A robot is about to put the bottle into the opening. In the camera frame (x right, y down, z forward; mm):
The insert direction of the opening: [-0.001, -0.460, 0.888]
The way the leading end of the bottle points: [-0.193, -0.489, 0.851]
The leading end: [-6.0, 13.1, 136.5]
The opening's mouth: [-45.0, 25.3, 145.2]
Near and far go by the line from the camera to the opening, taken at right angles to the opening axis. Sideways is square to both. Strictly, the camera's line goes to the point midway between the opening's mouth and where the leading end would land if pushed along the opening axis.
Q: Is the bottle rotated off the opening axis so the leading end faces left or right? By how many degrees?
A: Left, 11°

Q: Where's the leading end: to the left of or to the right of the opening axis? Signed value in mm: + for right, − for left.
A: +32.8

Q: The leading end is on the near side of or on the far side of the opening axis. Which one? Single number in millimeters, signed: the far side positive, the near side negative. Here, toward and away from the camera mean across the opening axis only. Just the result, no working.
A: -25.8
